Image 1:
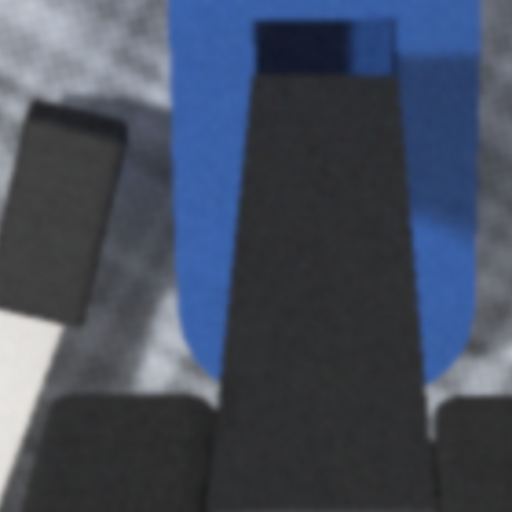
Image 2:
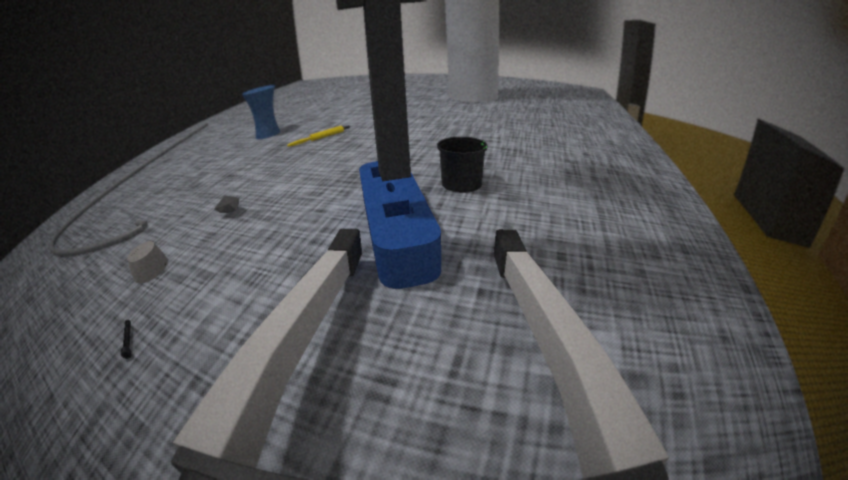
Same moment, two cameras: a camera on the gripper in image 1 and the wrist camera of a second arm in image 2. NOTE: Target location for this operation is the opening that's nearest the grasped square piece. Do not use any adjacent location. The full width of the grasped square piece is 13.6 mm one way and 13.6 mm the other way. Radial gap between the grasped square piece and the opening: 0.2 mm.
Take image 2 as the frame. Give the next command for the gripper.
It's lined up and straight, so slide it straight in.

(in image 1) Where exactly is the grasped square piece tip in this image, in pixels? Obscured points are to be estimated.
(325, 146)

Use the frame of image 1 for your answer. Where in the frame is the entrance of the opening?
(325, 90)

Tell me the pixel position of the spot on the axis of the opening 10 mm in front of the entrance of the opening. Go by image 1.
(325, 119)

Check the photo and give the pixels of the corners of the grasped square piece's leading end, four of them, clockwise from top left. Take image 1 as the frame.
(251, 75), (398, 74), (397, 215), (253, 215)

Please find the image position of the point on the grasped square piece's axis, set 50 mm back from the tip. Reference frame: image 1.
(323, 343)

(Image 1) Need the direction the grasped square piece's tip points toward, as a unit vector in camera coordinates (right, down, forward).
[0.01, -0.43, 0.90]

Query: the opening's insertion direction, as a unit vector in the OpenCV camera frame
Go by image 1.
[0.01, -0.43, 0.90]

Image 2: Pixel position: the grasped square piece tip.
(394, 173)

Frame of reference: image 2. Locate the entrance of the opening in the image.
(397, 208)

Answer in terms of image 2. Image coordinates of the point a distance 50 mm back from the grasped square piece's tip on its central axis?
(385, 68)

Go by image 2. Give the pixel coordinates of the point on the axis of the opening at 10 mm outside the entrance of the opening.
(396, 190)

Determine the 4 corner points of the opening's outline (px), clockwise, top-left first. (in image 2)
(382, 203), (408, 199), (414, 212), (386, 217)

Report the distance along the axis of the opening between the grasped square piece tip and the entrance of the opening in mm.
19.0 mm

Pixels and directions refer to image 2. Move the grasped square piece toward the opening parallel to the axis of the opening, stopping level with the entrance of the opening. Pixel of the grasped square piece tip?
(397, 207)

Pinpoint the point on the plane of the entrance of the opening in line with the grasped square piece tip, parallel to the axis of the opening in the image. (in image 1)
(325, 89)

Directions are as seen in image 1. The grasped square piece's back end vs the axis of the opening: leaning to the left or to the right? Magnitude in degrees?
0°
